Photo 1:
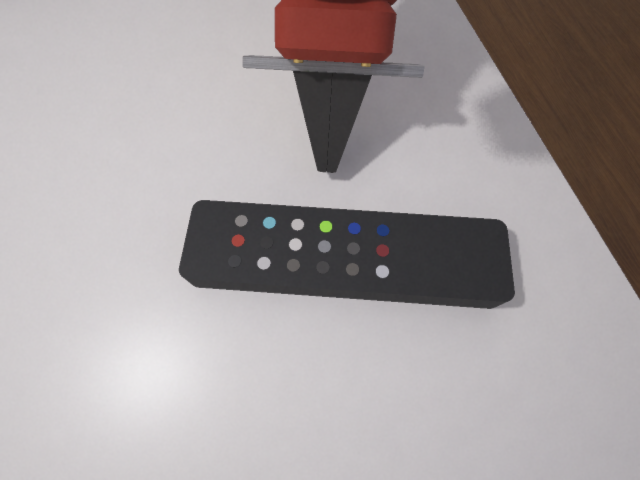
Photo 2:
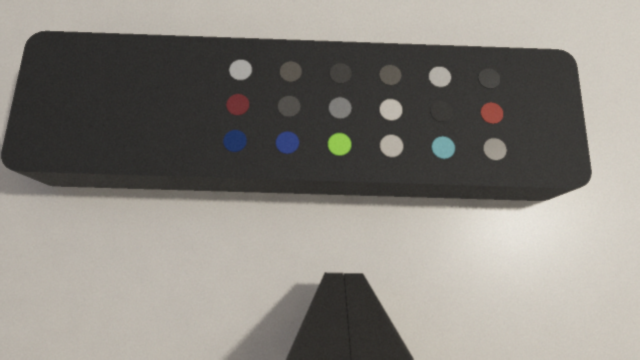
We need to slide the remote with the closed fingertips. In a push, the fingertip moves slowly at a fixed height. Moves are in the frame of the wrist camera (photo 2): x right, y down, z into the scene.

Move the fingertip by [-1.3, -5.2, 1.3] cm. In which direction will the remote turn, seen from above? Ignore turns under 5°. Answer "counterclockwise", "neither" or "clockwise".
neither

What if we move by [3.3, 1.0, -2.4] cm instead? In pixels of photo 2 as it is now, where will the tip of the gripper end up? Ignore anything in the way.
[481, 350]

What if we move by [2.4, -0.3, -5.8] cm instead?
[504, 349]

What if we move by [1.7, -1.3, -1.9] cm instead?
[412, 253]
